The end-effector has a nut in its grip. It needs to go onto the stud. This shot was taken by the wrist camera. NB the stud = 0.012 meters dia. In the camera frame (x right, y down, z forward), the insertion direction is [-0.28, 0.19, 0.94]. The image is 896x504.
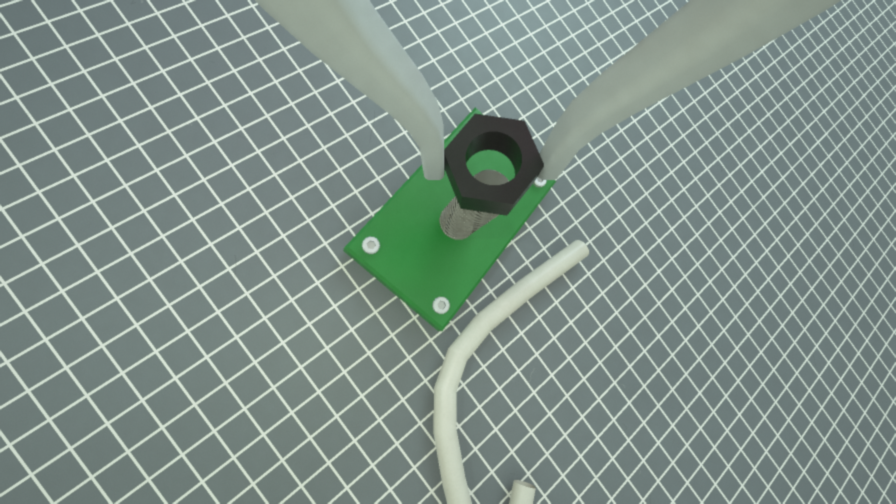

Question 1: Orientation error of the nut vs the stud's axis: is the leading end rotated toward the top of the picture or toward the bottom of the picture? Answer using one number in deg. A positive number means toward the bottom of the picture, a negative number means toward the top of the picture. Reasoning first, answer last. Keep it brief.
Leading end at [489, 174]
10 mm back along its center line: [493, 158]
If it were straight, that would be at [506, 157]
The difference has a component of 1.7 px toward the bottom of the picture
At about 4.3 px/mm, that's 1.7 / 4.3 = 0.4 mm
Its rear end leans asin(0.4 / 10) = 2° that way, so its leading end points toward the top of the picture
Answer: -2

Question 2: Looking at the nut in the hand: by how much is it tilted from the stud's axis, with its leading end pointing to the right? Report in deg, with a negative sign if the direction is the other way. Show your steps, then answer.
Leading end at [489, 174]
10 mm back along its center line: [493, 158]
If it were straight, that would be at [506, 157]
The difference has a component of 11.9 px to the left
At about 4.3 px/mm, that's 11.9 / 4.3 = 2.8 mm
Its rear end leans asin(2.8 / 10) = 16° that way, so its leading end points to the right
Answer: 16

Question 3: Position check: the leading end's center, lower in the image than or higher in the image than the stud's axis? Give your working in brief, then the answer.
Leading end at [489, 174], stud at [492, 190]
Gap along the axis ≈ 4.5 mm
Pushed straight on, it lands at [482, 180]
Its miss has a component of 8.8 px toward the top of the picture
Scale that way ≈ 3.78 px/mm
Offset = 8.8 / 3.78 = 2.3 mm
Answer: higher

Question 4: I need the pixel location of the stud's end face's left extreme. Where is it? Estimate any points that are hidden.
[470, 188]

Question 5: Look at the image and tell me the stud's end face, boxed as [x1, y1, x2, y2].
[470, 169, 513, 212]

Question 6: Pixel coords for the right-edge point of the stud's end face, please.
[513, 192]

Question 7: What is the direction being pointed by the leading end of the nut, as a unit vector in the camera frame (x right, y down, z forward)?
[0.00, 0.16, 0.99]
